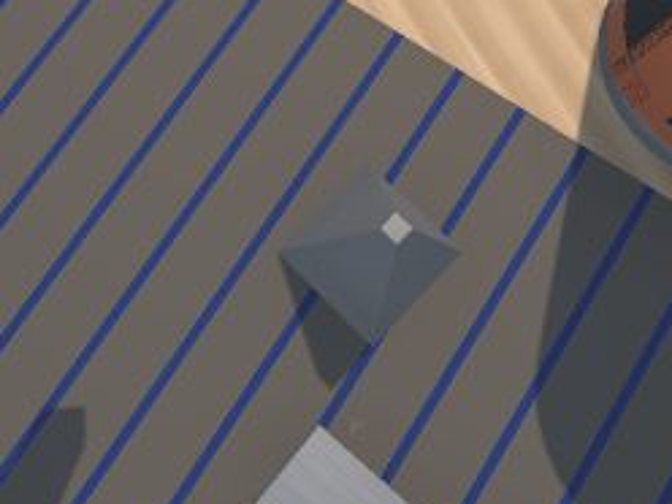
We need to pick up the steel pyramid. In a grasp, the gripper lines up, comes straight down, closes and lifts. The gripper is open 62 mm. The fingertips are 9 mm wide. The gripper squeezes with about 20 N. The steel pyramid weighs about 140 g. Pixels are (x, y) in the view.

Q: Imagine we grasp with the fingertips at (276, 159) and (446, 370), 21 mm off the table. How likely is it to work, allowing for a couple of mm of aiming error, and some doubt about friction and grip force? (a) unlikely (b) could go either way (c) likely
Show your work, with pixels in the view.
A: Way in: clear.
The fingers overlap it by 15 mm from their tips.
Width at the pads: 18 mm
Once gripped, the pads press on it about 25° from head-on.
Weight: about 140 g
Center of mass: (376, 246), 6 mm horizontally from the middle of where it's gripped
The pads can hold that.
Answer: c
